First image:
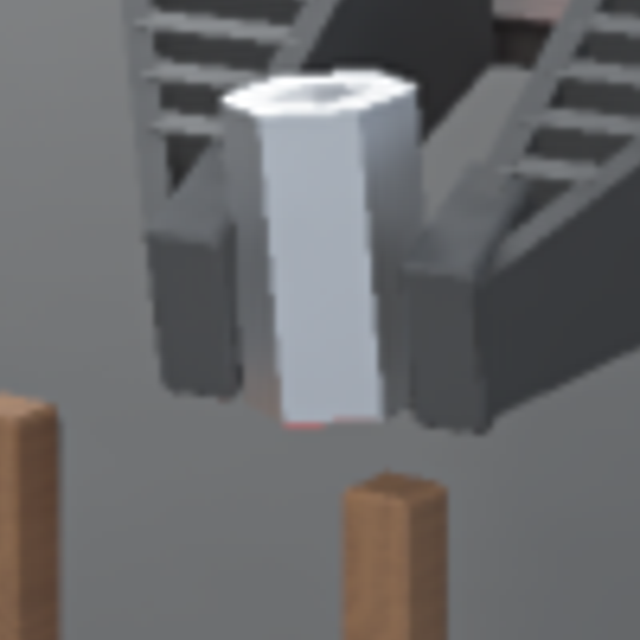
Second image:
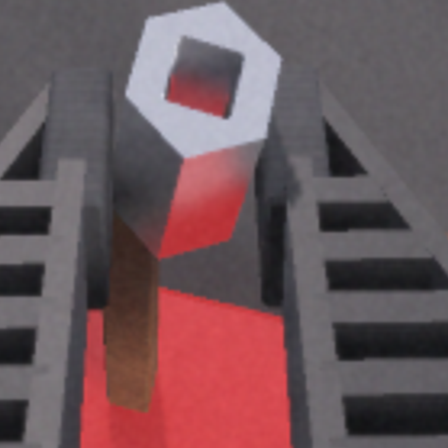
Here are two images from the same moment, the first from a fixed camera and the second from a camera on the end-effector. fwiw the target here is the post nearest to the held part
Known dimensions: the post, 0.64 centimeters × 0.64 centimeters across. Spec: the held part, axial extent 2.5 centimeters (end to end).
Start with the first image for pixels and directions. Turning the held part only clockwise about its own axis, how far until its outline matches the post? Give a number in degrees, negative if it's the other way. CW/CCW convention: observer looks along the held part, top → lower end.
-2
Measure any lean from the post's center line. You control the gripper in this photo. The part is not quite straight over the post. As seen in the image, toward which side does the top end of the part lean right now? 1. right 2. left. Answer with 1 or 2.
2
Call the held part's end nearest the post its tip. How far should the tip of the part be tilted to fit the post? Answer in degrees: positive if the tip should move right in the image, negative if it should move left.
-5°
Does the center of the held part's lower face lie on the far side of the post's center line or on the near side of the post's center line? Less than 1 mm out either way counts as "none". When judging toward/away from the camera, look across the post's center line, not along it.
far side
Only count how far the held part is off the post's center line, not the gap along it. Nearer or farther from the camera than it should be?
farther
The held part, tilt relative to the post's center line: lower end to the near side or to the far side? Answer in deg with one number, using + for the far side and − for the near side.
-3
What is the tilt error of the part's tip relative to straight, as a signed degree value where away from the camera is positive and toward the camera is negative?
-3°
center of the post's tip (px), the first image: (395, 484)
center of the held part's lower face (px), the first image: (342, 402)
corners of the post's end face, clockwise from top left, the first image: (349, 487), (385, 470), (440, 482), (404, 499)
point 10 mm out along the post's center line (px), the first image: (395, 365)
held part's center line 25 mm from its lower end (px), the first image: (318, 99)
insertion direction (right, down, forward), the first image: [-0.01, 0.97, 0.23]
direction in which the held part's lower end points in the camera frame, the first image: [0.07, 0.98, 0.18]
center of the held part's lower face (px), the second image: (176, 183)
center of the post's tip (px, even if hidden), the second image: (129, 188)
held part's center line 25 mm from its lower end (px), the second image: (204, 78)
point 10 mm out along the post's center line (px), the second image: (128, 149)
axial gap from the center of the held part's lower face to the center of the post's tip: 5.8 mm
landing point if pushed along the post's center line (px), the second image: (175, 205)
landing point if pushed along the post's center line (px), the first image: (342, 471)
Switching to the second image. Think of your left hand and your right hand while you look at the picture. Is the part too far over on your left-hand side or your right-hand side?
It's too far over on the right-hand side.
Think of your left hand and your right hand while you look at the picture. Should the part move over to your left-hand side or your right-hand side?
It should move over to the left-hand side.
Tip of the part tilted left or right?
Left
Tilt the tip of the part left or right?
Right
